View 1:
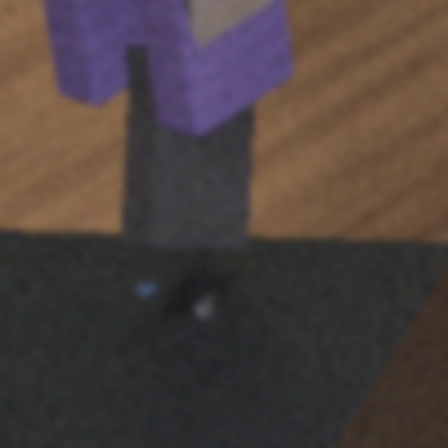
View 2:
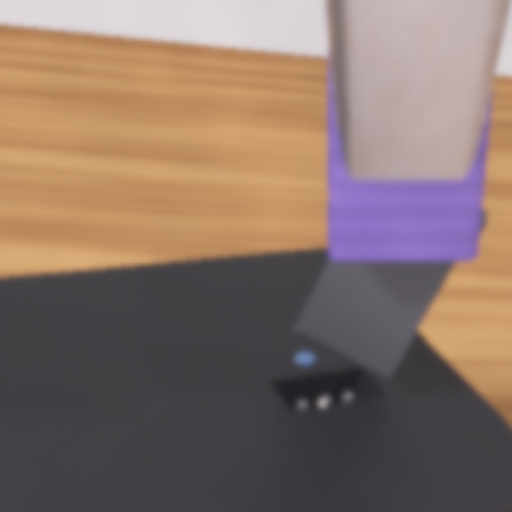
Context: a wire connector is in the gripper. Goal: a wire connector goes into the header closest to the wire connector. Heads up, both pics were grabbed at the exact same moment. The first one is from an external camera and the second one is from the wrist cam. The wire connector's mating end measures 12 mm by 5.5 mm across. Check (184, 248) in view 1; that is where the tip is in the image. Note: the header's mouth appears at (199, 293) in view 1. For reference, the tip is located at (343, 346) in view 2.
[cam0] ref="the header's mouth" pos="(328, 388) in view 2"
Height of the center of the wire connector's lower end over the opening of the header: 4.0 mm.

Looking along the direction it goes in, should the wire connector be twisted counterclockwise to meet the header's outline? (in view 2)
Yes.

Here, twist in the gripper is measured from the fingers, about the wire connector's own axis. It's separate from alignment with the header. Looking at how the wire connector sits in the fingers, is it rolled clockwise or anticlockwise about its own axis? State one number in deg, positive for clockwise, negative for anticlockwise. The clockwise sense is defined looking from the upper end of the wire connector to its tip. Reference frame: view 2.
16

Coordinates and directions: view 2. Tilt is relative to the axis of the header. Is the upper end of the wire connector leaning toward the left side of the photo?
No

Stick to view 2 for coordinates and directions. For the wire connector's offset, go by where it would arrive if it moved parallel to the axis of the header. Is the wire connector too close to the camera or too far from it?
Too far

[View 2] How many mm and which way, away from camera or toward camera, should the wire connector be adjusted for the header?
3.0 mm toward the camera.

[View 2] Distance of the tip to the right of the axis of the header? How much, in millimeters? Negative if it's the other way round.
0.7

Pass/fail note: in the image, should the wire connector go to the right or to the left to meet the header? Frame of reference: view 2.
To the left

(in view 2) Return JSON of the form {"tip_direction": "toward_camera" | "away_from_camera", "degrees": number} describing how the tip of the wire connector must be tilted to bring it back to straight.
{"tip_direction": "away_from_camera", "degrees": 8}

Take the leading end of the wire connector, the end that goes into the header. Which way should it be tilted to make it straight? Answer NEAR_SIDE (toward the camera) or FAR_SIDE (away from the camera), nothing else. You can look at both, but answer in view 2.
FAR_SIDE

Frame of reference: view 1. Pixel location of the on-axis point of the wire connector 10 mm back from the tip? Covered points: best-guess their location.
(189, 151)

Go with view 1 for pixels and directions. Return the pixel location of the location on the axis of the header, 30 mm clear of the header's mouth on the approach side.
(181, 11)

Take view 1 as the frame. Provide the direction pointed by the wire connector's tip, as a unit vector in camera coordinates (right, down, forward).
[-0.04, 0.99, 0.10]

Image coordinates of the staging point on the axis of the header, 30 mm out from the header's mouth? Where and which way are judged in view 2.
(383, 143)

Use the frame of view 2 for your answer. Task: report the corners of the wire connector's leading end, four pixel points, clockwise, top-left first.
(301, 313), (393, 362), (388, 381), (292, 330)

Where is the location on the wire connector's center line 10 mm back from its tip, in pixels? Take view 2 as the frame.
(384, 272)

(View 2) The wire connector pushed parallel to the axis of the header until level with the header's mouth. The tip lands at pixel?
(337, 375)

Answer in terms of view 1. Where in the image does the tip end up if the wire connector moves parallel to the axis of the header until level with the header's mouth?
(186, 284)
